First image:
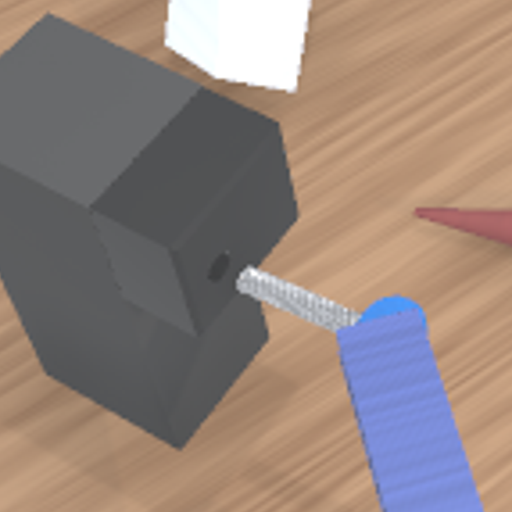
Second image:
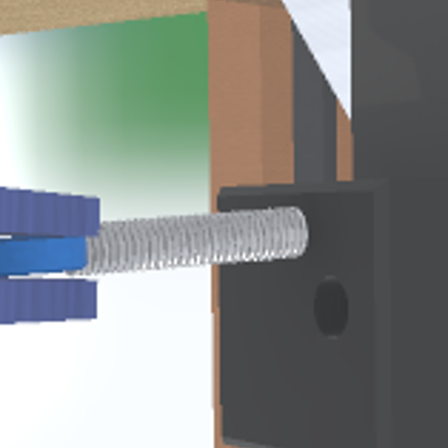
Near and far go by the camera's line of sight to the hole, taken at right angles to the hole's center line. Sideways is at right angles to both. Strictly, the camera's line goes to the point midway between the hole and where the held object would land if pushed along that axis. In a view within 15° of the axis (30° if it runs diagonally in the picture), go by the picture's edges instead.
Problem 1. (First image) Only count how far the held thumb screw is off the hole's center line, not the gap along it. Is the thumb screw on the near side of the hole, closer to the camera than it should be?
No
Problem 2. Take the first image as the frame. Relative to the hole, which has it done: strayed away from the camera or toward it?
away
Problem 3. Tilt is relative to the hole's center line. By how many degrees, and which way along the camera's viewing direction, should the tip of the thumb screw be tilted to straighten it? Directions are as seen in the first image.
2° toward the camera
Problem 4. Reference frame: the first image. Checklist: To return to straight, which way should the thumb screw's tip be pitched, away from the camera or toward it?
The tip should be pitched 2° toward the camera.
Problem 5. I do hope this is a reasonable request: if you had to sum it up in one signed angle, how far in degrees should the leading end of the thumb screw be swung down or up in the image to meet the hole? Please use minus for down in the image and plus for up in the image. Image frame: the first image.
+3°
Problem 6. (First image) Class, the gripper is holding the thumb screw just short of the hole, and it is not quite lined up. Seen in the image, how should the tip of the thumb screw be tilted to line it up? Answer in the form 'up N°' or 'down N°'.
up 3°
